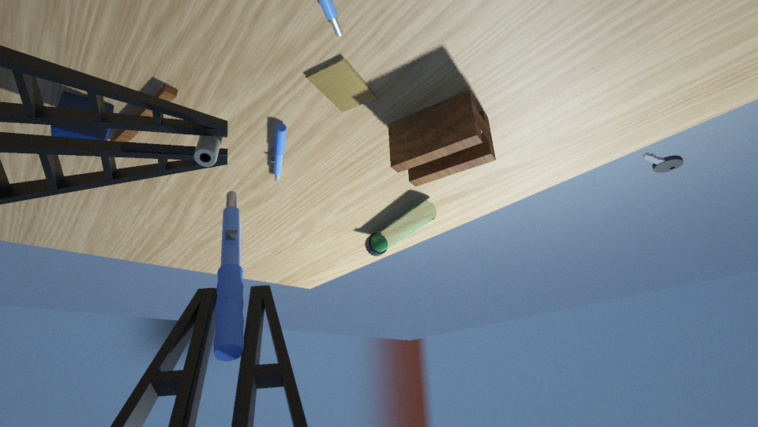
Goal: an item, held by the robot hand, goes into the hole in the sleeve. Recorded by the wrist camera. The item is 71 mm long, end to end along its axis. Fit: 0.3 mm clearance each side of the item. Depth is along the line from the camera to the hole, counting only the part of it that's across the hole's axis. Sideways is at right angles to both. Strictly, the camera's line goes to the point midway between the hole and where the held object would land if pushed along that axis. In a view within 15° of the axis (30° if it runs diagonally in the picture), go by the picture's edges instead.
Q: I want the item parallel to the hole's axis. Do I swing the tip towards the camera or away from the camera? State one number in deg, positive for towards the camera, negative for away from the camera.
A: 4

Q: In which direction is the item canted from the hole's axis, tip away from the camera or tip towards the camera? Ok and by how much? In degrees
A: away, 4 degrees

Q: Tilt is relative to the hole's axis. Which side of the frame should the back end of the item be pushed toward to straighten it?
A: Left

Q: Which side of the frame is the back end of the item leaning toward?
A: Right

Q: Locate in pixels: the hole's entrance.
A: [205, 157]

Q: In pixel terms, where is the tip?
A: [231, 194]

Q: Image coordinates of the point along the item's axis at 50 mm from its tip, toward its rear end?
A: [230, 291]

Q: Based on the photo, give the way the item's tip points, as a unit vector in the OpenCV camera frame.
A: [-0.26, -0.60, 0.76]

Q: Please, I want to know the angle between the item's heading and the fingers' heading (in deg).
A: 8 degrees

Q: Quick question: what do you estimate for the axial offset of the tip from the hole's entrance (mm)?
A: 27 mm

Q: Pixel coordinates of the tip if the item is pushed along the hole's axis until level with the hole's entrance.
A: [238, 156]

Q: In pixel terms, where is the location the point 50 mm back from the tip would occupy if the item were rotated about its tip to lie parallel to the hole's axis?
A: [213, 297]
